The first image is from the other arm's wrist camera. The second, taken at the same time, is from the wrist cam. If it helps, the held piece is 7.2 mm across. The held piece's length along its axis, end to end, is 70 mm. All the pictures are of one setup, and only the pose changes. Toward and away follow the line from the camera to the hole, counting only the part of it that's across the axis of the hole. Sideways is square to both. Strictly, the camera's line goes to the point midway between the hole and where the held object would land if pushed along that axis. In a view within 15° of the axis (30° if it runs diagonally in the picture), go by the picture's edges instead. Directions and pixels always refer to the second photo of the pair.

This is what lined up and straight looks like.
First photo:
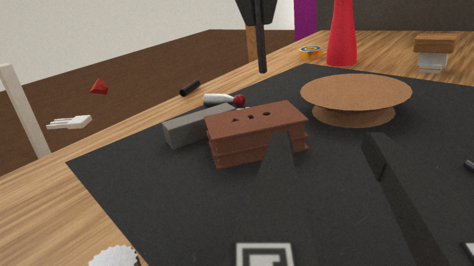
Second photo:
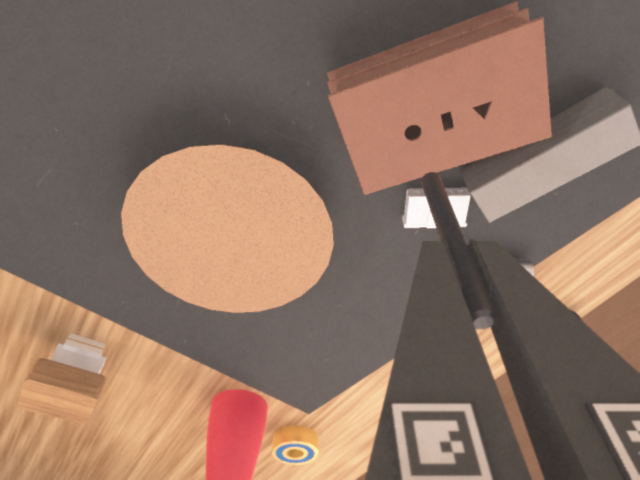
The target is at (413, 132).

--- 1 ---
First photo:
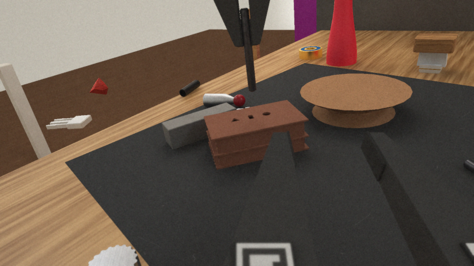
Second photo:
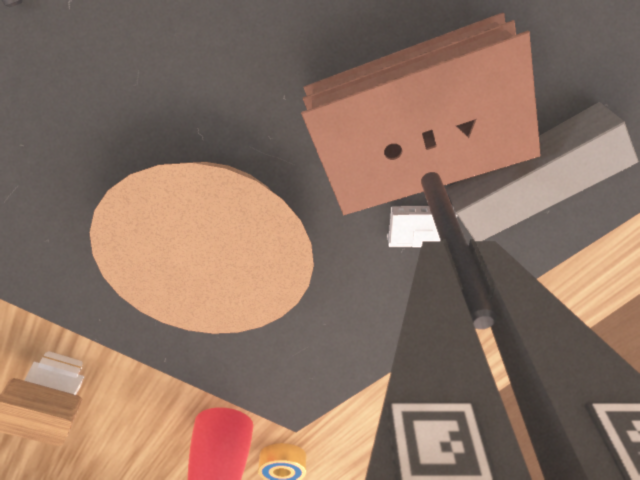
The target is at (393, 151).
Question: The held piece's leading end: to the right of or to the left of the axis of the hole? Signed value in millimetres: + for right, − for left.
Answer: 10.3

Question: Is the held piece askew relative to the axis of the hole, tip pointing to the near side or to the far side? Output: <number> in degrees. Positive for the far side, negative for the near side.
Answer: 0

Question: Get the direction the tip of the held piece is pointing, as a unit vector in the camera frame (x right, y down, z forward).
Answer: [0.00, -0.61, 0.79]
